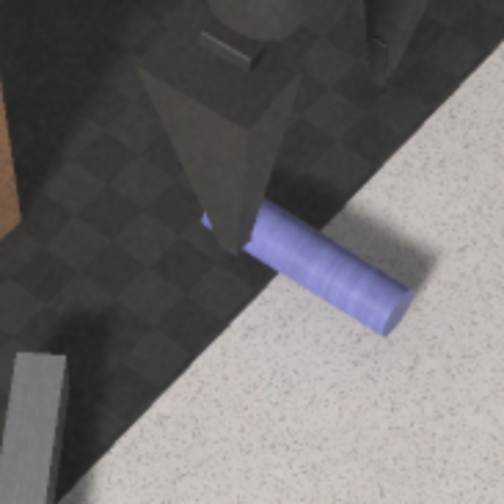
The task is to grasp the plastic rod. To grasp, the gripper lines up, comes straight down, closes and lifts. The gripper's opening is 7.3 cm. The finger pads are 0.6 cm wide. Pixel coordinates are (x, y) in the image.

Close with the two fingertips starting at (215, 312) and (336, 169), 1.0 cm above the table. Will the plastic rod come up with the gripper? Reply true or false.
true
